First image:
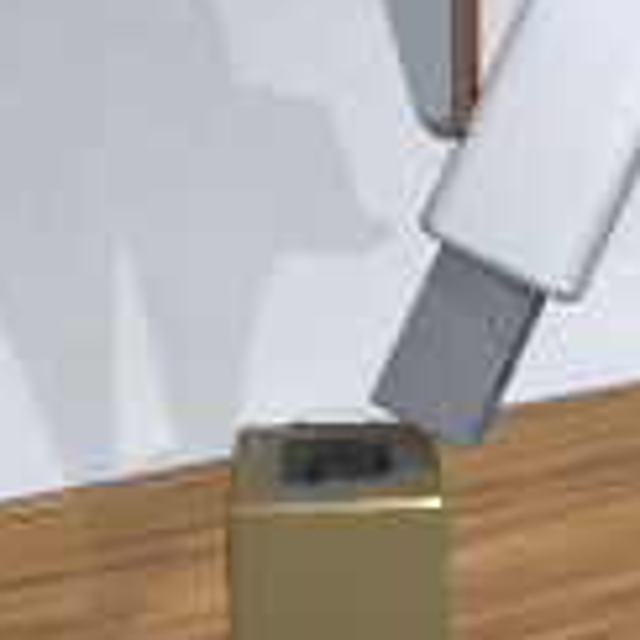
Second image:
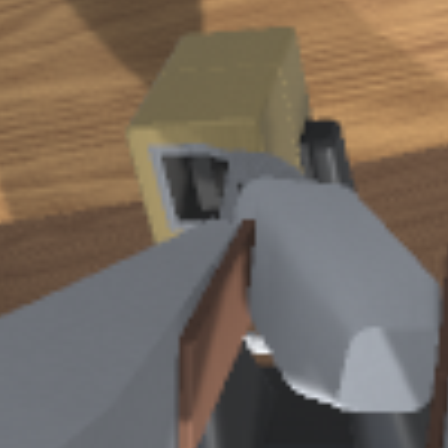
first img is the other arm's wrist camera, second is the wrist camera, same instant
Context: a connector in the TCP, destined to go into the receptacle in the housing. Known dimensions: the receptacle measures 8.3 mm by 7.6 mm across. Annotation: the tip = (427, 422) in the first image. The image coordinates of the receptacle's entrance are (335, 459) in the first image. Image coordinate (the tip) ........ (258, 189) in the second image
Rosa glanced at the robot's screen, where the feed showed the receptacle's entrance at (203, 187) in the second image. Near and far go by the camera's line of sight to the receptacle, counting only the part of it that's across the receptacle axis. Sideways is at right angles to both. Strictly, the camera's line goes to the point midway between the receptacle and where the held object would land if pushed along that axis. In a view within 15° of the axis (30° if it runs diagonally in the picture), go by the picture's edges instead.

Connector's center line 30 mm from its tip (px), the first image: (604, 39)
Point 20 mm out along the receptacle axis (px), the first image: (331, 174)
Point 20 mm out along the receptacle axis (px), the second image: (154, 300)
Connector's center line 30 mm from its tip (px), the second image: (353, 319)
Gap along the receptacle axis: 2 mm
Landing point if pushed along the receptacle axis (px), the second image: (262, 178)
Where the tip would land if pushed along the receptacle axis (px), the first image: (427, 452)

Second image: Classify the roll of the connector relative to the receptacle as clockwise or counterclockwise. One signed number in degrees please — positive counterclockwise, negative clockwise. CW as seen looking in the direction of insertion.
-22

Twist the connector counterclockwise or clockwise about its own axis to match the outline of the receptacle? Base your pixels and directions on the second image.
Counterclockwise

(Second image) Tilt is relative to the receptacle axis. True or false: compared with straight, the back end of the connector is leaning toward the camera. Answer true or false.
true

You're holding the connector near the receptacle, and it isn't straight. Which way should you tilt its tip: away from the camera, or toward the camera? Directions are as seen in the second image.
toward

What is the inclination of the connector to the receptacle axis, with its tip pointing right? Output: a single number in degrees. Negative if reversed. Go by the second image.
-20

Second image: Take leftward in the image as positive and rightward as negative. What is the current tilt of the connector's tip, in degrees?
20°

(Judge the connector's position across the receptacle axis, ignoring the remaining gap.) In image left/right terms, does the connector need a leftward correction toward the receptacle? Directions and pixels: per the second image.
Yes

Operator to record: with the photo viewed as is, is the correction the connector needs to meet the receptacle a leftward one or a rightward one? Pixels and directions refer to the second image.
Leftward

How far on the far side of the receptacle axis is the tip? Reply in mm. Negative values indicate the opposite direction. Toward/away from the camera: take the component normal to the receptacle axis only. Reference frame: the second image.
-4

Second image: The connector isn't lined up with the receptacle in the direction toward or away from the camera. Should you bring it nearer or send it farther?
Farther

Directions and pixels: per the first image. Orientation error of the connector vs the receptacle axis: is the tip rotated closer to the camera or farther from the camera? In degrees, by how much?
Closer, 8°

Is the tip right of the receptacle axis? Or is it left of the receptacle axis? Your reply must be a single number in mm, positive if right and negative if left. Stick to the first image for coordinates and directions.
7

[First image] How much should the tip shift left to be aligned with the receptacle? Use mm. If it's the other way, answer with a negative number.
7
